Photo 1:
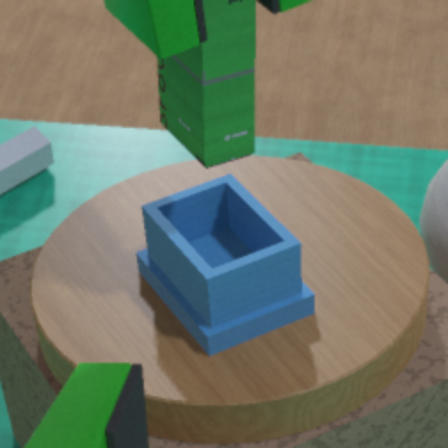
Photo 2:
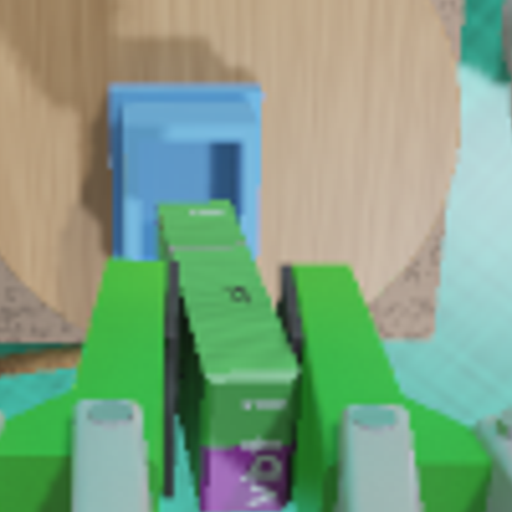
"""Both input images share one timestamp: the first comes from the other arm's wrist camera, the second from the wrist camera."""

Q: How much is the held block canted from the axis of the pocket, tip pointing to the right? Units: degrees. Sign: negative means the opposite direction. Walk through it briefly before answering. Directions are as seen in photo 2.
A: Tip at [191, 258]
50 mm back along its center line: [242, 426]
If it were straight, that would be at [218, 426]
The difference has a component of 24.5 px to the right
At about 8.37 px/mm, that's 24.5 / 8.37 = 2.9 mm
Its back end leans asin(2.9 / 50) = 3° that way, so its tip points to the left
Final answer: -3
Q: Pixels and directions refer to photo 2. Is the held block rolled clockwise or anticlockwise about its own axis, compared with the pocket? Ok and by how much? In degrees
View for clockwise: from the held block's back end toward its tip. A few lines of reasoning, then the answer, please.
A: Across its tip, its midline runs from [161, 259] to [221, 257]
Matched to the pocket, that would run from [161, 259] to [221, 257]
So it's rolled about 0°
Final answer: 0°
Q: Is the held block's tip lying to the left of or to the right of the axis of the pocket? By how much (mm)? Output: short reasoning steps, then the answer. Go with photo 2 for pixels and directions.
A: Tip at [191, 258], pocket at [190, 212]
Gap along the axis ≈ 19.8 mm
Pushed straight in, it lands at [183, 210]
Its miss has a component of 6.8 px to the left
Scale that way ≈ 6.01 px/mm
Offset = 6.8 / 6.01 = 1.1 mm
Final answer: left, 1.1 mm
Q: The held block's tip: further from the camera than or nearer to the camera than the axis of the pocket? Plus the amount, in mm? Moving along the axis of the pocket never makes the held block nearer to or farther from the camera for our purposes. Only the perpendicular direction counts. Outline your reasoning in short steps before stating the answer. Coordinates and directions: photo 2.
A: Photo 2: tip at [191, 258], pocket at [190, 212]
Photo 1: tip at [206, 141], pocket at [219, 223]
Let g be the gap along the axis, d the offset away from photo 2's camera, and s the offset to the right in photo 2
s ≈ -1.1 mm
In photo 2 it looks 6.9 mm out along the axis: 0.37 g + 0.93 d + 0.01 s = 6.9
In photo 1 it looks 16.0 mm out along the axis: 0.82 g - 0.47 d + 0.33 s = 16.0
Solving: g = 19.7 mm, d = -0.4 mm
Final answer: nearer, 0.4 mm
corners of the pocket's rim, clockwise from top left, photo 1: [156, 207], [226, 182], [284, 240], [212, 268]
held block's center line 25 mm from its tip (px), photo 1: [204, 18]
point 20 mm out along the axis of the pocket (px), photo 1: [212, 139]
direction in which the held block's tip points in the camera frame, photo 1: [0.00, 0.68, 0.73]
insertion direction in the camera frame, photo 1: [0.06, 0.66, 0.75]
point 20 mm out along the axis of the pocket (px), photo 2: [199, 260]
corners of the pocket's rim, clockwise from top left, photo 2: [139, 140], [243, 140], [239, 281], [139, 282]
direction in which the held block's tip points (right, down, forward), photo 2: [-0.02, -0.51, 0.86]
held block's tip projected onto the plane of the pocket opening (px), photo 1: [213, 225]
